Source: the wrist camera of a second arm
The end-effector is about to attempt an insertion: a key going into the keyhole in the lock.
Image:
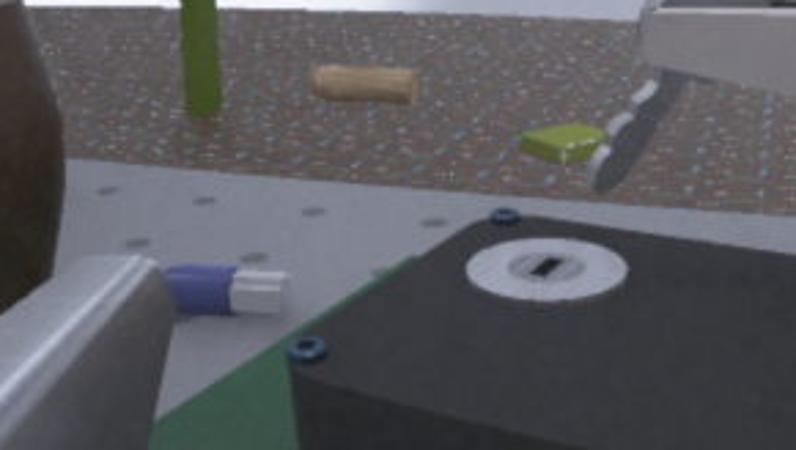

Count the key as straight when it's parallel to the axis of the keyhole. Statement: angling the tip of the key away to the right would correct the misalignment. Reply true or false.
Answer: true

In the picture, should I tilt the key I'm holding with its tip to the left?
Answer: No

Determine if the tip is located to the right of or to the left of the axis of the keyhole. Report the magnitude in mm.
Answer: 7.7 mm right

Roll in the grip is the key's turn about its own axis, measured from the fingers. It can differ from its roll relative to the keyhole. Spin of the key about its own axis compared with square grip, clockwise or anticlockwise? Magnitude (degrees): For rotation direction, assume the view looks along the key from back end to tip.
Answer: 34° clockwise

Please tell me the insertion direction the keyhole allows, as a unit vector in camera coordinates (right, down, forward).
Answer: [-0.03, 0.96, 0.27]

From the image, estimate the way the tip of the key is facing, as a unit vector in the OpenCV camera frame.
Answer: [-0.54, 0.84, 0.08]

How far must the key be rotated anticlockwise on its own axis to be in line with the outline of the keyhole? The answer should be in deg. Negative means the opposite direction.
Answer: 29

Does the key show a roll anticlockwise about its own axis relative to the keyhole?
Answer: No

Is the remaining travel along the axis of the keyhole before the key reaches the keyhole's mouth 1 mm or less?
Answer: No

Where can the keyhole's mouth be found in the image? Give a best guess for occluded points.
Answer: (546,267)

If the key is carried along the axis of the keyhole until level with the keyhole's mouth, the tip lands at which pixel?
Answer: (591,277)

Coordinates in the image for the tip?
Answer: (592,189)

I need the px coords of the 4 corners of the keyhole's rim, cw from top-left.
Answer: (527,274), (548,257), (565,260), (544,277)

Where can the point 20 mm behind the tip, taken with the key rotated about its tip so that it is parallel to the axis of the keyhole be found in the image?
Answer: (594,70)

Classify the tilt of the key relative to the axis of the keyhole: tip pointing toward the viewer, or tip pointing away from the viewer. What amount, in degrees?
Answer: 7° toward

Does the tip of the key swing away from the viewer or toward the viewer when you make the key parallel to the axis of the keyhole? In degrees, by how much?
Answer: 7° away

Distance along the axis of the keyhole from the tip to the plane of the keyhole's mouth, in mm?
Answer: 15.8 mm

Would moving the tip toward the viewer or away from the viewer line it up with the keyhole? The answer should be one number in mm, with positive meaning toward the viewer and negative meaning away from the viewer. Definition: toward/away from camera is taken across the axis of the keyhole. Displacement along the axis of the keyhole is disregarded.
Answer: -4.2
